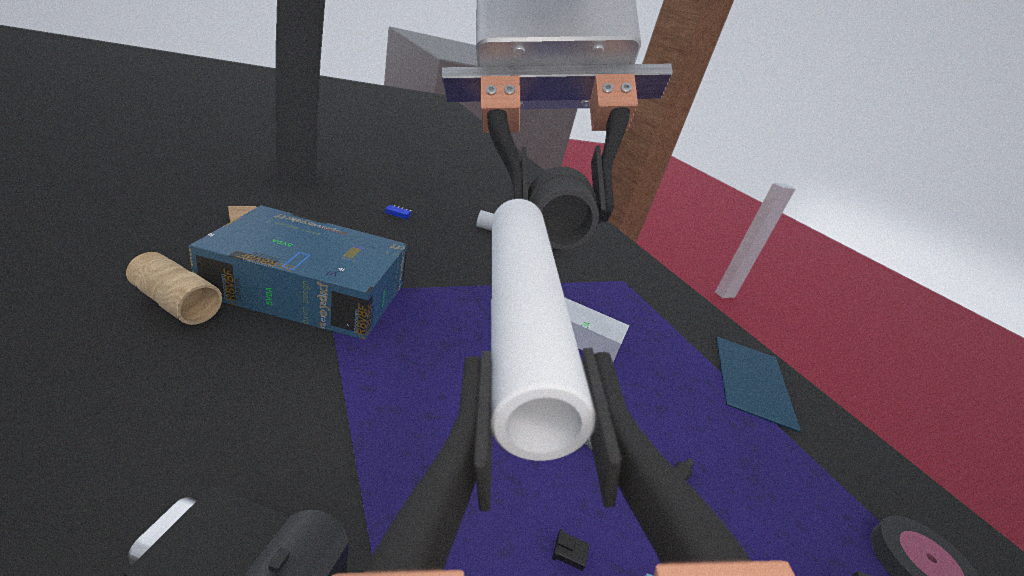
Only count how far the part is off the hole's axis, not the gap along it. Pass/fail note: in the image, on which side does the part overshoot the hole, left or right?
Left
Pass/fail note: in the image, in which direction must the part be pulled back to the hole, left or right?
Right
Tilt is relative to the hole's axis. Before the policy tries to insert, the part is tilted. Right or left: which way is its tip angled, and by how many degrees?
Left, 2 degrees
